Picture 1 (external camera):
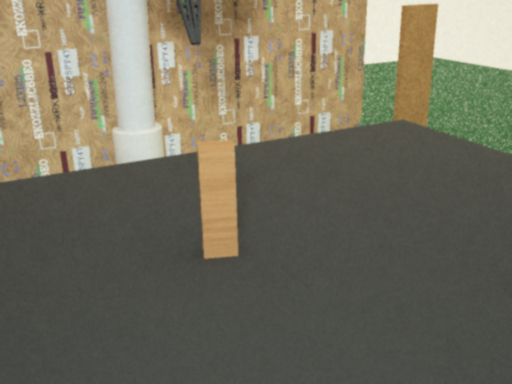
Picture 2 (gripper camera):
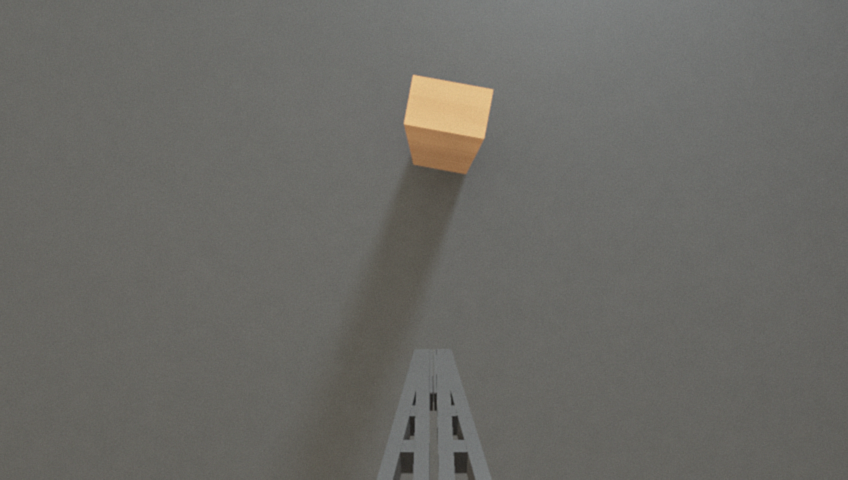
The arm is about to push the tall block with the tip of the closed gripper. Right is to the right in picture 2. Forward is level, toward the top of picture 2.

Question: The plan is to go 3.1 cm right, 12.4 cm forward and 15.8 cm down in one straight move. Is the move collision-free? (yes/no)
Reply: no
